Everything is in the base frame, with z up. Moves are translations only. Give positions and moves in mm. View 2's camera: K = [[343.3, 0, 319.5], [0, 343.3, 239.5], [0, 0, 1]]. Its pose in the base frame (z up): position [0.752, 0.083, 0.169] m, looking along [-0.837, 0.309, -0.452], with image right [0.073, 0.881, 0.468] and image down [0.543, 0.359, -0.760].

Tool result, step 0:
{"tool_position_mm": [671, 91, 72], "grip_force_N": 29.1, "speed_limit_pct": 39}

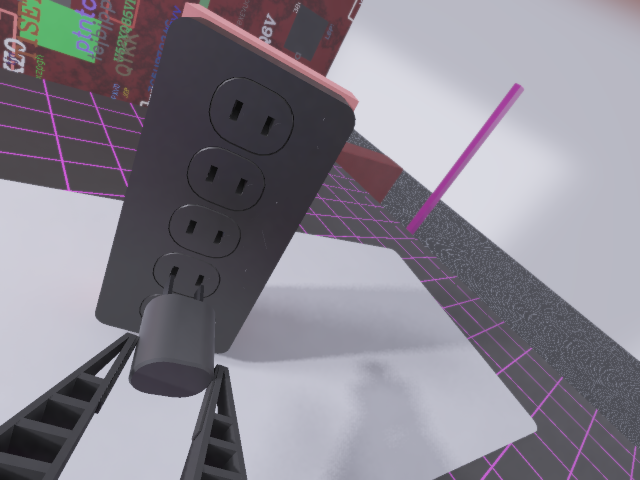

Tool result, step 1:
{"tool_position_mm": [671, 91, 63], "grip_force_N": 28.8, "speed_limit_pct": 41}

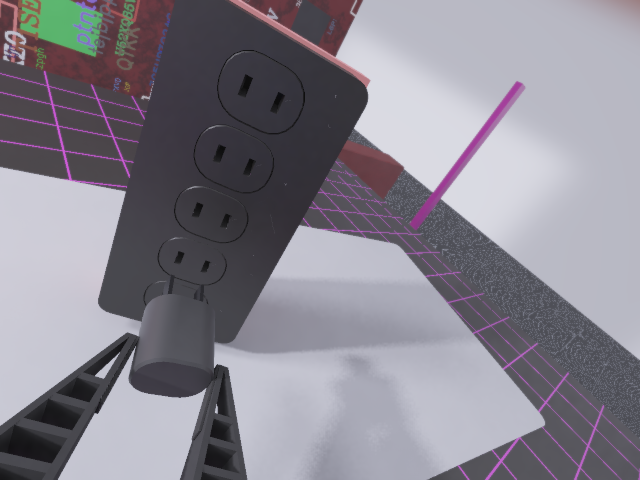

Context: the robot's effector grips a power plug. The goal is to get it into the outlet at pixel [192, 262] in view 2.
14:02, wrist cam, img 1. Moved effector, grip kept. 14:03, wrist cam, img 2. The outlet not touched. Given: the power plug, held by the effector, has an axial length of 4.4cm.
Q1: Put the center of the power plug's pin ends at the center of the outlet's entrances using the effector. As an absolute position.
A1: [650, 91, 59]
